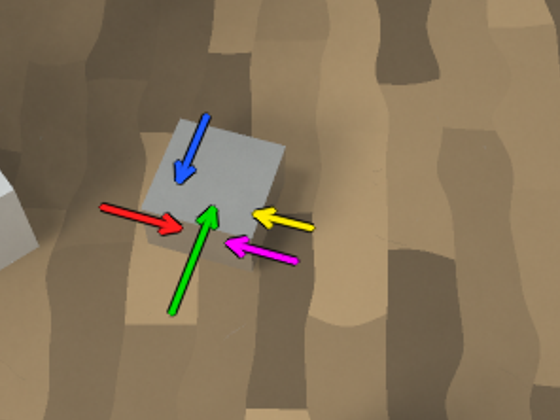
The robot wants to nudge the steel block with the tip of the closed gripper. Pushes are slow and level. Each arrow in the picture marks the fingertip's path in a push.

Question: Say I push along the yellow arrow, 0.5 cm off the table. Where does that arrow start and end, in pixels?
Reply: From (311, 228) to (256, 214)

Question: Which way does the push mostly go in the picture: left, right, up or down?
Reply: left

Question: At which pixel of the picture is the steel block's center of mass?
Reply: (216, 195)

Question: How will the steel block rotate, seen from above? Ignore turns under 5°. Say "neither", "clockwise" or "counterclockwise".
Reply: neither
